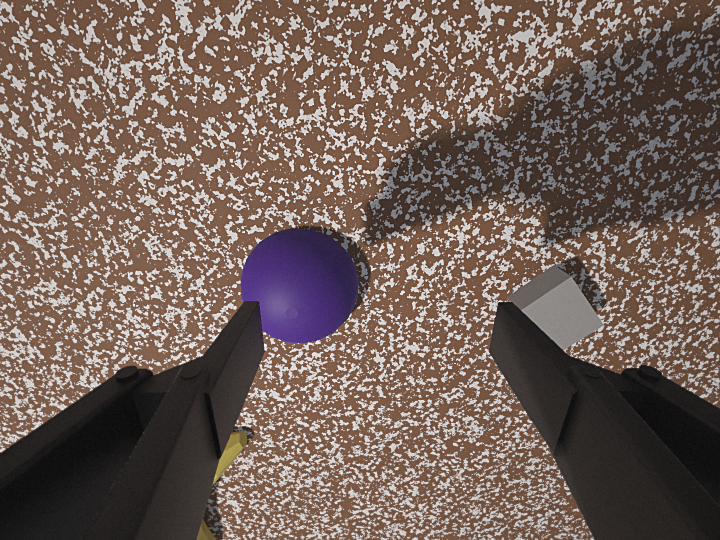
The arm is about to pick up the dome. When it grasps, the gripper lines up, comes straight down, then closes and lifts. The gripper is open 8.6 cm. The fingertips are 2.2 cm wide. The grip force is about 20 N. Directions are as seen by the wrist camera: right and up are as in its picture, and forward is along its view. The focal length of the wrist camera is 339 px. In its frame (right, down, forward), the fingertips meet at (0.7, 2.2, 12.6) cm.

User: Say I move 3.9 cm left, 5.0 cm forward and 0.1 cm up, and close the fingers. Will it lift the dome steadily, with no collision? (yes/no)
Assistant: no

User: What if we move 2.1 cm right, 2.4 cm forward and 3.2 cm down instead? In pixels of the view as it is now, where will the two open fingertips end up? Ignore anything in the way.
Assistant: (326, 391) and (519, 390)

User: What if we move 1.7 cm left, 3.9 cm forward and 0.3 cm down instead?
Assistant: (250, 319) and (427, 319)

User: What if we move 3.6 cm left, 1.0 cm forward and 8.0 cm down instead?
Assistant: (179, 523) and (393, 521)

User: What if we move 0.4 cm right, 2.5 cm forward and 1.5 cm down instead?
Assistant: (287, 351) and (479, 351)

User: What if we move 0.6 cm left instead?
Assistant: (246, 328) and (477, 328)

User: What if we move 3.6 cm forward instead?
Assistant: (284, 314) and (463, 315)

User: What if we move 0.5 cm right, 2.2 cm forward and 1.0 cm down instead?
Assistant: (288, 343) and (486, 343)
